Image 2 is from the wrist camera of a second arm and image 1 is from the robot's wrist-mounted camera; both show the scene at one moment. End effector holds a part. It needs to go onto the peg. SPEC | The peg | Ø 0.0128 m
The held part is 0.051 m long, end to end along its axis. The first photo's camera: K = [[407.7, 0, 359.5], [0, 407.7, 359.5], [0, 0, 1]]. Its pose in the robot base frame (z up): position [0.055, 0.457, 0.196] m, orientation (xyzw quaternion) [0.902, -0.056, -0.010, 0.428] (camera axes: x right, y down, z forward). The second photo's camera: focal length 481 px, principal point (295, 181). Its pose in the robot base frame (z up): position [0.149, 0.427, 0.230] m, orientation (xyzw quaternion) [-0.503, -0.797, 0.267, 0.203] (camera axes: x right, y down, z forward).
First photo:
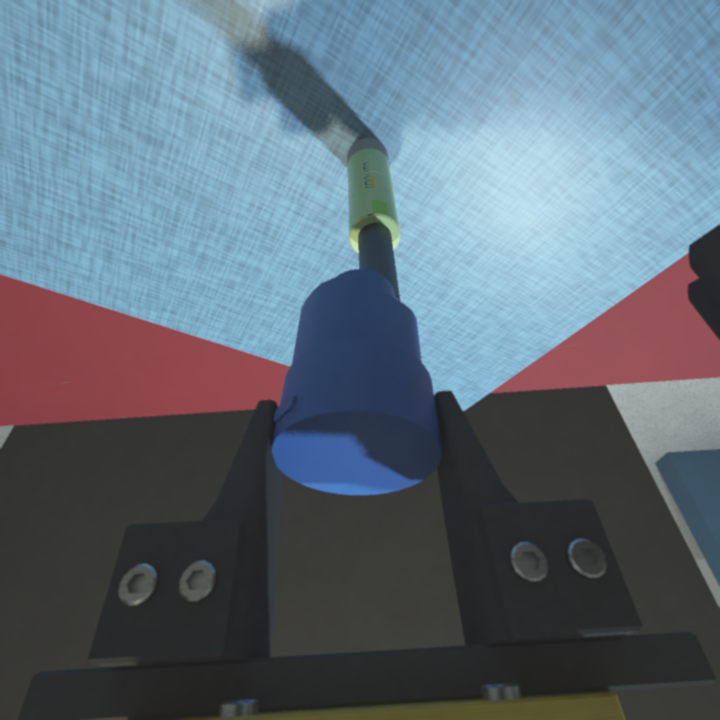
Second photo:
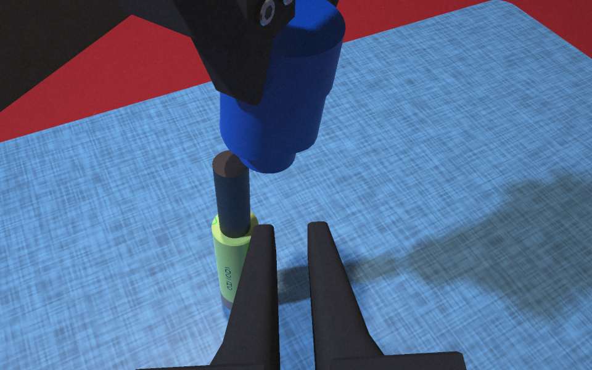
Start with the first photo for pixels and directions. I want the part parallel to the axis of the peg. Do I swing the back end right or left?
Right

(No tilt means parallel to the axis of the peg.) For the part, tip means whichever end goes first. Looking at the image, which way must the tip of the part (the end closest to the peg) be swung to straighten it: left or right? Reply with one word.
left

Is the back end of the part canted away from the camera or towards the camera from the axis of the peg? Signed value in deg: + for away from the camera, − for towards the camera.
-3.0

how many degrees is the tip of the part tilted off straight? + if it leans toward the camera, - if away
-3.0°

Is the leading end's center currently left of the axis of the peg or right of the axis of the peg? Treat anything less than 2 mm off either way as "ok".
Left

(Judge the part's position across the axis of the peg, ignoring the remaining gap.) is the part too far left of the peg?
yes

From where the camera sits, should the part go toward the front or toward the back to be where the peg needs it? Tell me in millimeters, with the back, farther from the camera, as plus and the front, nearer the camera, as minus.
+11.0 mm
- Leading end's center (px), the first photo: (360, 297)
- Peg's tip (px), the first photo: (381, 309)
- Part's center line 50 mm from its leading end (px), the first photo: (356, 454)
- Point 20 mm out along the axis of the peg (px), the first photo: (385, 357)
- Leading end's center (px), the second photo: (266, 152)
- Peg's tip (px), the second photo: (230, 163)
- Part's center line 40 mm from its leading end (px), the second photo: (277, 54)
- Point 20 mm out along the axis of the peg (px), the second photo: (227, 122)
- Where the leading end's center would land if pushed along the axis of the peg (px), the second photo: (266, 163)
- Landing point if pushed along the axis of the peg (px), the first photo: (359, 283)

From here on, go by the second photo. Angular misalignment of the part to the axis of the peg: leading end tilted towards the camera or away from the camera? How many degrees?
Towards, 0.5°

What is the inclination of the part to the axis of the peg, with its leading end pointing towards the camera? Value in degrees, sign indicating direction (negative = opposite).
0.5

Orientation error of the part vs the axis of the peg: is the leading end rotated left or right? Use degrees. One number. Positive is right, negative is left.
-3.8
